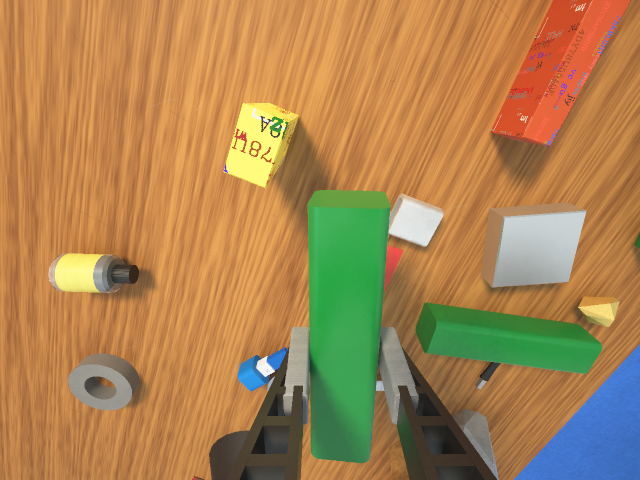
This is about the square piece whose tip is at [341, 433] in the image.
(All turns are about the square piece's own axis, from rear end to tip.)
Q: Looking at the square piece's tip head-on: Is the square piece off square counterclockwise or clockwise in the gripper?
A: Counterclockwise
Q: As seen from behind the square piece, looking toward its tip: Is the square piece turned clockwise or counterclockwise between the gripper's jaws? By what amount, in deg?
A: 6.0° clockwise
